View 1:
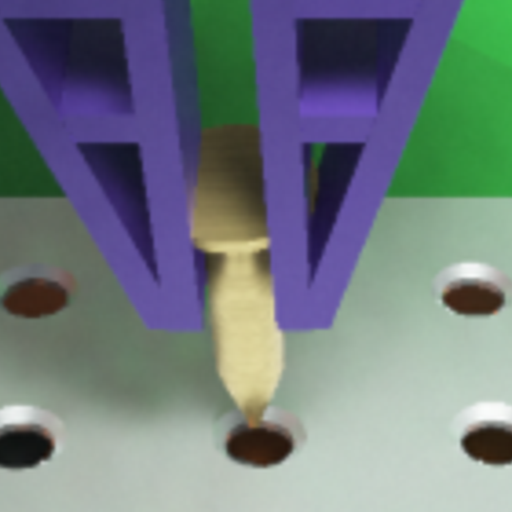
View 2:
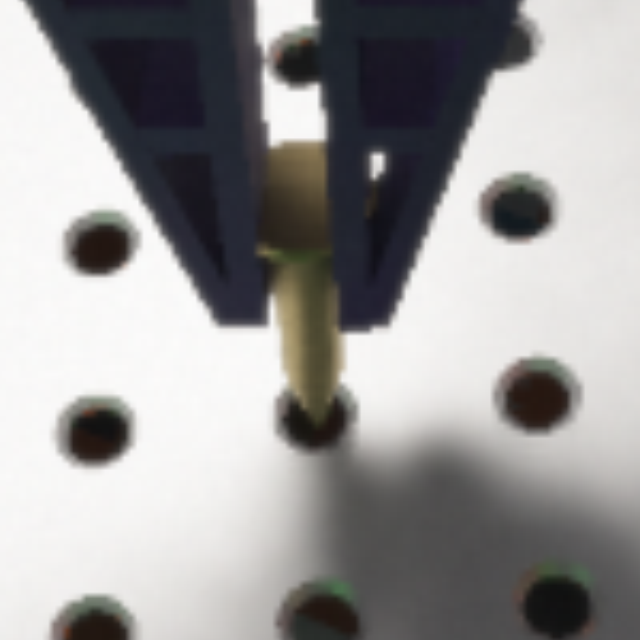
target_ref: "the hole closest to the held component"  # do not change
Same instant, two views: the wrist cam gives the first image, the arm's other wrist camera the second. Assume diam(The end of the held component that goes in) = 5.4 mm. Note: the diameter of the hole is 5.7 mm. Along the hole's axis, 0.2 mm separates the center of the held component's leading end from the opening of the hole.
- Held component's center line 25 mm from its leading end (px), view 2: (301, 220)
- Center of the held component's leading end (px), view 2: (318, 423)
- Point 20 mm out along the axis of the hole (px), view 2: (285, 293)
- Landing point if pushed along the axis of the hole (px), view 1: (255, 426)
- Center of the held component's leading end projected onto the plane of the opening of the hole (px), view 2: (318, 424)
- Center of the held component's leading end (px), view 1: (255, 424)
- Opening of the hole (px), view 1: (259, 435)
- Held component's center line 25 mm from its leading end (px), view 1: (237, 209)
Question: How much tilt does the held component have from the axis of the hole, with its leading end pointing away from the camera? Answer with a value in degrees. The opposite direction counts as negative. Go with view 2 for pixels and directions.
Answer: -10
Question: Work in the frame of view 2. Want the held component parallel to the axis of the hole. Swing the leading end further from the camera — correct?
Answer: Yes
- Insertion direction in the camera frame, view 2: [0.05, 0.49, 0.87]
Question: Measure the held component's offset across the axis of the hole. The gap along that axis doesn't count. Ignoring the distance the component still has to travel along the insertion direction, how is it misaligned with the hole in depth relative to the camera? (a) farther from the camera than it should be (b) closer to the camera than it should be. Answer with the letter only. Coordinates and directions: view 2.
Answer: b
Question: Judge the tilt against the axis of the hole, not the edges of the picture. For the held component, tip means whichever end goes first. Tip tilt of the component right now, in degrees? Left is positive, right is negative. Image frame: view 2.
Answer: +5°
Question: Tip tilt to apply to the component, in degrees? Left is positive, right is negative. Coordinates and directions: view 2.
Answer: -5°
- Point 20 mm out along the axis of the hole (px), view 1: (261, 234)
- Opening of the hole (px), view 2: (314, 413)
